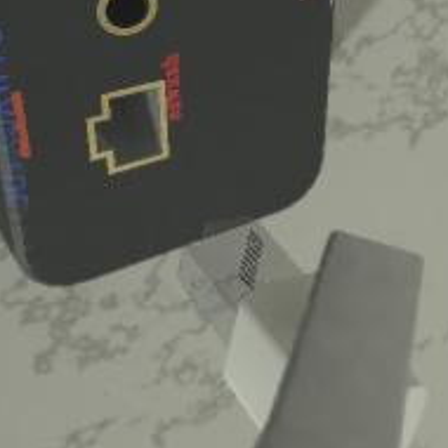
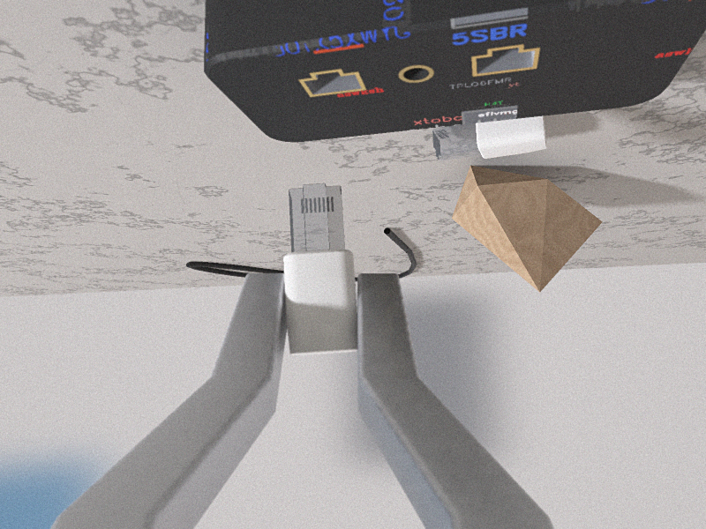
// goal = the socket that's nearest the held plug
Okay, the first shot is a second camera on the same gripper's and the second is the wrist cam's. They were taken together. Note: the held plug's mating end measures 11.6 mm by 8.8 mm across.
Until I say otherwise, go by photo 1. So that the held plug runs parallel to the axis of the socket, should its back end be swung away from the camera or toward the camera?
away
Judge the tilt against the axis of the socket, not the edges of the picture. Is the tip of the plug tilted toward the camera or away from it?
away
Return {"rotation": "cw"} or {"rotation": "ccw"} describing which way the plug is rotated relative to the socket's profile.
{"rotation": "cw"}
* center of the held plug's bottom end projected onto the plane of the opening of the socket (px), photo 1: (139, 151)
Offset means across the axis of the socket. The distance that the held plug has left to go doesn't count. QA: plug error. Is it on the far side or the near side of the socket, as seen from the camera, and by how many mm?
Far side, 4.1 mm
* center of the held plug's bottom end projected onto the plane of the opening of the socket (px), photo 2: (314, 87)
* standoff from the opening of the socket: 25.1 mm
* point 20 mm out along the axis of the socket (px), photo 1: (200, 206)
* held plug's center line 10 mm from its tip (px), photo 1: (256, 300)
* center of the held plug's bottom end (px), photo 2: (315, 191)
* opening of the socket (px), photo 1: (136, 127)
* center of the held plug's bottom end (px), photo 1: (220, 254)
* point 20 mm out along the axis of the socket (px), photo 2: (334, 167)
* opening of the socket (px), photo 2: (333, 84)
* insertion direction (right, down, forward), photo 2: [-0.02, -0.99, 0.17]
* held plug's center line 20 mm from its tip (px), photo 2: (320, 278)
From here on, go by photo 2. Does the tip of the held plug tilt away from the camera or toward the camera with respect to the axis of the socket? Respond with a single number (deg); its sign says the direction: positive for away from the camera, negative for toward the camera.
2
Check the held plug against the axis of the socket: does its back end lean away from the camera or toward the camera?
toward
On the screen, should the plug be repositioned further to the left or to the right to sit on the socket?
It should be repositioned further to the right.
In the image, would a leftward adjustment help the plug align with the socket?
No
